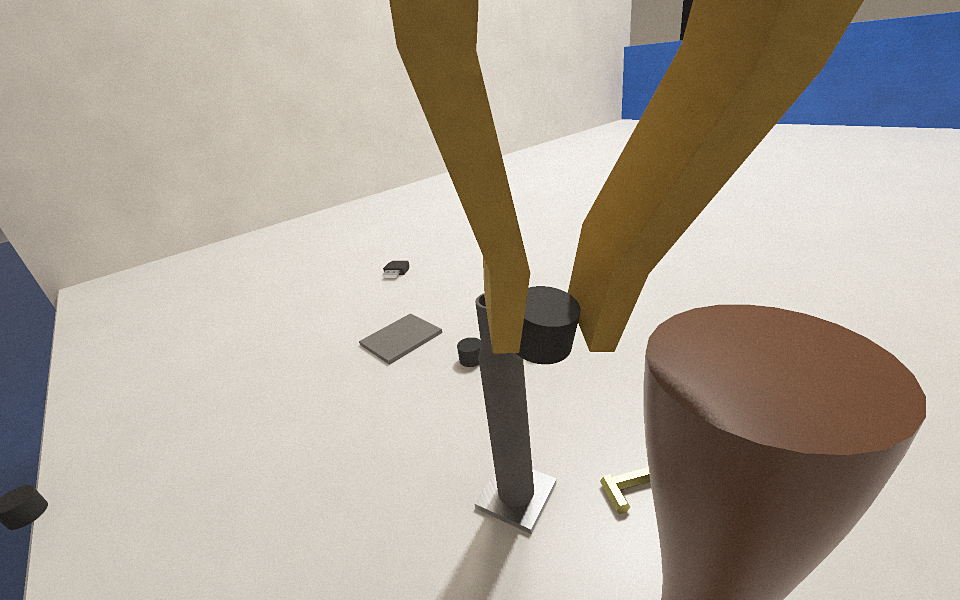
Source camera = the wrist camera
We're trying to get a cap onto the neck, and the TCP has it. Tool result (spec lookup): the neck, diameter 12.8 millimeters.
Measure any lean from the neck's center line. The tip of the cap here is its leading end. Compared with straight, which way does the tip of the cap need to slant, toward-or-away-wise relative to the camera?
Toward the camera
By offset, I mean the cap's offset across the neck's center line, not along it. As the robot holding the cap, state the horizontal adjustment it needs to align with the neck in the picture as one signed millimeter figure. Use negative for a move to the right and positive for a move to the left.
+12.2 mm
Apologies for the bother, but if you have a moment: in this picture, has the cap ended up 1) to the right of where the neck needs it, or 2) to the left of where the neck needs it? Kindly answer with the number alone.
1
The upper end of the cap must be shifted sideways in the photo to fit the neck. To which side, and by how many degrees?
Left, 10°
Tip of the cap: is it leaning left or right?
Left.
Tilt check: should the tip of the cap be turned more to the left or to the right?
right
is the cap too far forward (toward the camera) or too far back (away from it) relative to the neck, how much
too far forward, 35.8 mm
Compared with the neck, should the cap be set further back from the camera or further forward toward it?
Further back
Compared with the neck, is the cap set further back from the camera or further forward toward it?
Further forward
